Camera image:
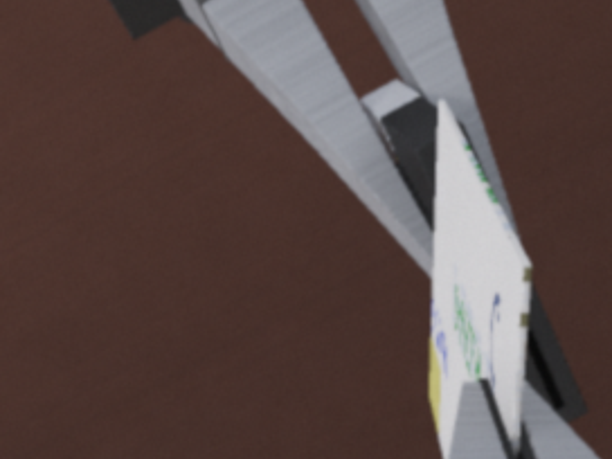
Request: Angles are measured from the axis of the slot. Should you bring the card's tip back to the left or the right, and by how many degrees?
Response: The left, 6.5°
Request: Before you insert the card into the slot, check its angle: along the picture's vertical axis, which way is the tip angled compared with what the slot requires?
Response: Up
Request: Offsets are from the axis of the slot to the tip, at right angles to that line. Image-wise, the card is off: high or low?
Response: High
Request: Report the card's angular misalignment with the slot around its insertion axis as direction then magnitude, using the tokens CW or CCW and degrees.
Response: CW 26.2
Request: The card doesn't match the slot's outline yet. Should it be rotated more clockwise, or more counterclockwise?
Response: It should be rotated more counterclockwise.
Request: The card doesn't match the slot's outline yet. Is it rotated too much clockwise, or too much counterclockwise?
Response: It's rotated too much clockwise.
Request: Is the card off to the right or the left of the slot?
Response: It's off to the left.
